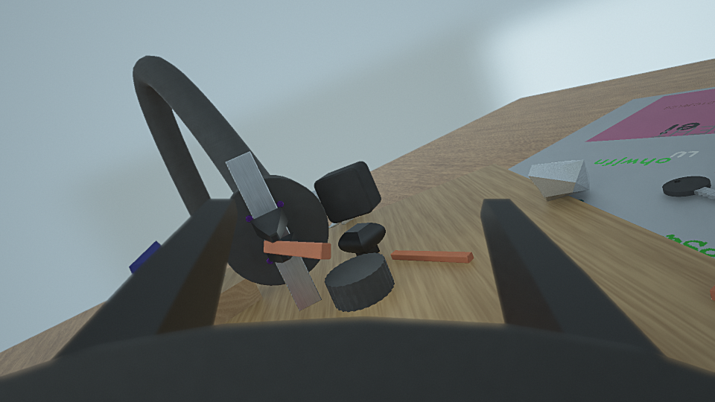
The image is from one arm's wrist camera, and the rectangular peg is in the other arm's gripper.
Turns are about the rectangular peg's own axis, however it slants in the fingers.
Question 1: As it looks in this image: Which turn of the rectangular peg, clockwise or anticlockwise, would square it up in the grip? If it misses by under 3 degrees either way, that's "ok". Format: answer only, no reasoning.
anticlockwise

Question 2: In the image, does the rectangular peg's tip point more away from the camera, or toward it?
toward

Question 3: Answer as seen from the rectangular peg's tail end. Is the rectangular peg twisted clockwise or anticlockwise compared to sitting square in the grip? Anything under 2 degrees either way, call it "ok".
anticlockwise
